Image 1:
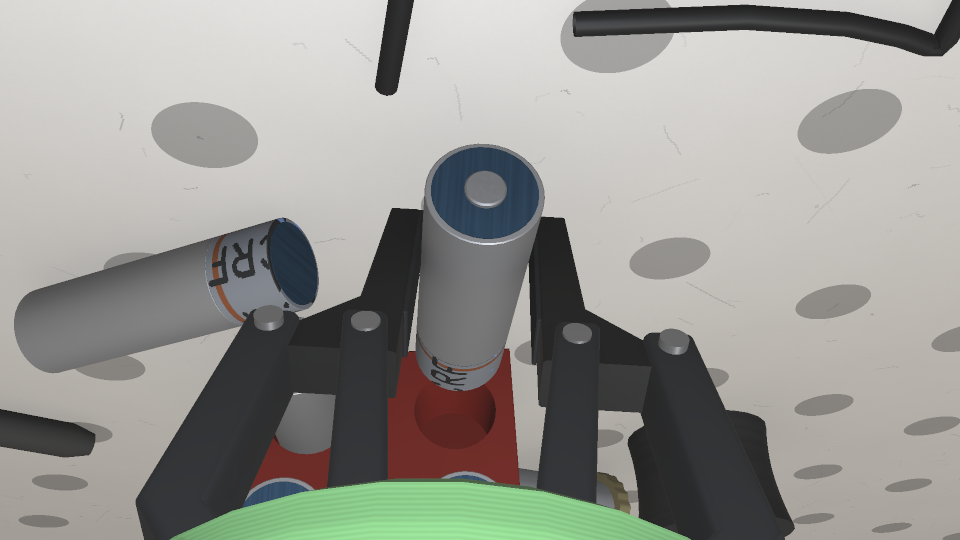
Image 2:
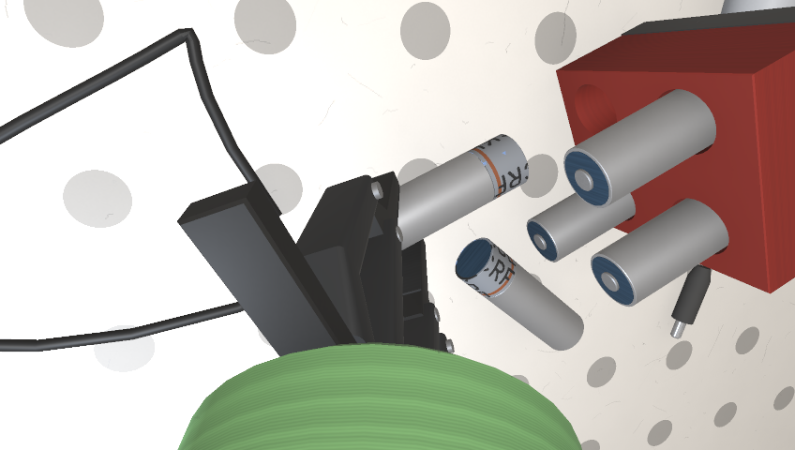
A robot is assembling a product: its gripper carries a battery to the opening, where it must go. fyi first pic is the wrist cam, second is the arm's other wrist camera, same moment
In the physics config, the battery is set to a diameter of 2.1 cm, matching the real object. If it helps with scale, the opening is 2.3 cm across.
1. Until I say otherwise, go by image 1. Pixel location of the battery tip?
[458, 350]
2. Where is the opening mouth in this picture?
[455, 409]
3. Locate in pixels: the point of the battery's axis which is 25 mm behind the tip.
[466, 305]
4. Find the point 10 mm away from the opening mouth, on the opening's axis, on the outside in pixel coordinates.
[456, 396]
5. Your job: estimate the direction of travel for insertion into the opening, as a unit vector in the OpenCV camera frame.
[-0.04, 0.53, 0.85]
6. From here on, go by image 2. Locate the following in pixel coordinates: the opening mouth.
[594, 111]
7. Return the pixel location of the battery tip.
[511, 158]
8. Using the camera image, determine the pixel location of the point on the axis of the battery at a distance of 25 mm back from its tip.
[457, 187]
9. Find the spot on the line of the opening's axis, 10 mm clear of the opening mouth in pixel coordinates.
[574, 122]
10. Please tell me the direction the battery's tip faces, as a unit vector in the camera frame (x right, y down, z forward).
[0.86, -0.46, 0.20]
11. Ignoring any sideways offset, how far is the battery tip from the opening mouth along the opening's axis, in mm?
41 mm
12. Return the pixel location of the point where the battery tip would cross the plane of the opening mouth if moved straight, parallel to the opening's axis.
[596, 111]
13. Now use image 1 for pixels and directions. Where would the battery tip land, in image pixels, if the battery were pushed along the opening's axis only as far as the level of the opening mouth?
[455, 413]
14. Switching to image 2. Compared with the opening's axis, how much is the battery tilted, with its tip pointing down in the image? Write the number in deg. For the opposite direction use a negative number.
1
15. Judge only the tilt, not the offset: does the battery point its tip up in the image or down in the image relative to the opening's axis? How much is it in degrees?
1 degree down
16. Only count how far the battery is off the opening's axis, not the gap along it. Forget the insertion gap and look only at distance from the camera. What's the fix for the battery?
Move it away from the camera.
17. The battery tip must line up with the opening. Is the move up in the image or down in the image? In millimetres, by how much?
0 mm
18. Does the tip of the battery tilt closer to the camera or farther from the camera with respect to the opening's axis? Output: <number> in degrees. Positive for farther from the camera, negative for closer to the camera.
3
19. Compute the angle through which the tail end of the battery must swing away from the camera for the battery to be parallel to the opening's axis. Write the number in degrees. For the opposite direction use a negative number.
3
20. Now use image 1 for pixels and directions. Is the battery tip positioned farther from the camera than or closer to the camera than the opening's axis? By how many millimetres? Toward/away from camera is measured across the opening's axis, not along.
1 mm closer
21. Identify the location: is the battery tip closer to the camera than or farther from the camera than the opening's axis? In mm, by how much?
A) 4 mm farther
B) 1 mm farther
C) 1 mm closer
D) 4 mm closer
C
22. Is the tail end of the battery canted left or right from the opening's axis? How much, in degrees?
2 degrees right
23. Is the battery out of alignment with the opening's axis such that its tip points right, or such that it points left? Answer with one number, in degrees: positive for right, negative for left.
-2
